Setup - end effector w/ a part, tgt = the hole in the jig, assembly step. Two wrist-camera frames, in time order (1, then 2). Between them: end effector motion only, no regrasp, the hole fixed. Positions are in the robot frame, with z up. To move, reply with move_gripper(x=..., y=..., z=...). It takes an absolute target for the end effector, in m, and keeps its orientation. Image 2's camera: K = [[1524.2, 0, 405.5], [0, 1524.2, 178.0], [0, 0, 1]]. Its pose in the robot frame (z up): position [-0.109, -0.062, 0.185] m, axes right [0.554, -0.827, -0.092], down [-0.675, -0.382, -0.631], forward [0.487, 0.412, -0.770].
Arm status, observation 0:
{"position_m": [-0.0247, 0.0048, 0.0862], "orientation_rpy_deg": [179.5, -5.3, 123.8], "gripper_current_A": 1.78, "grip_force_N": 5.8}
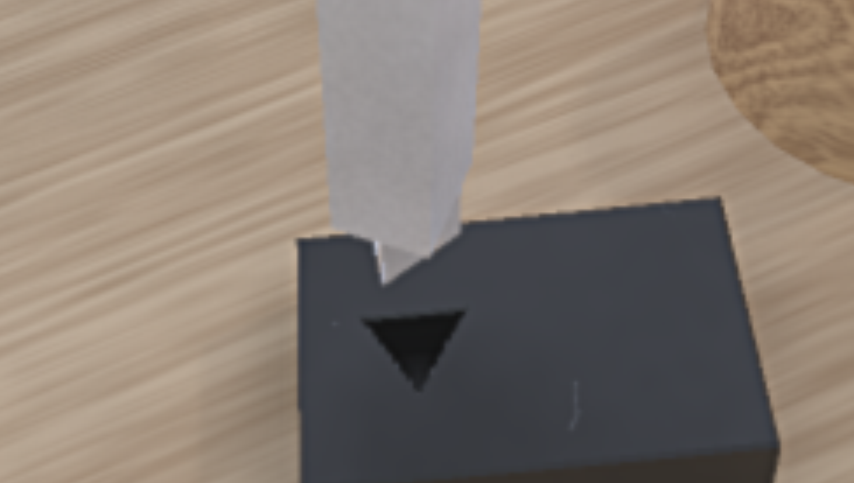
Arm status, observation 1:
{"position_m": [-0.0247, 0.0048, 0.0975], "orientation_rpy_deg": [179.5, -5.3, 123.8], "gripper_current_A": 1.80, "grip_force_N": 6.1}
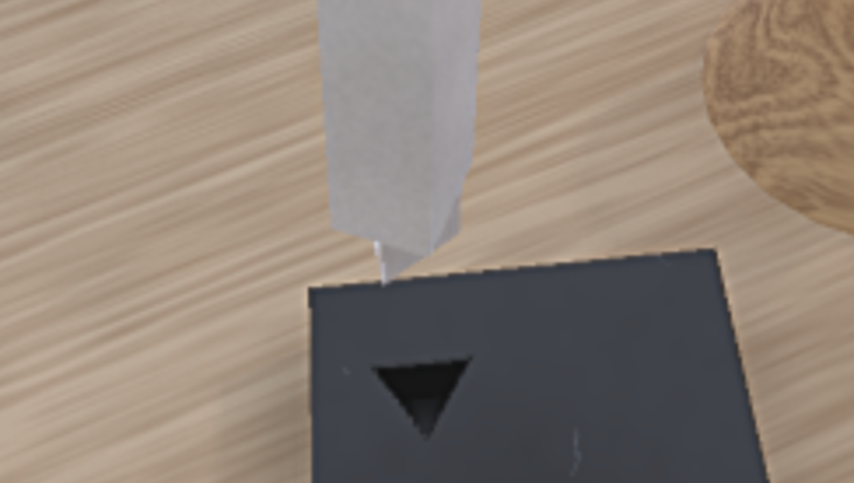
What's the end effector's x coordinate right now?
-0.0247
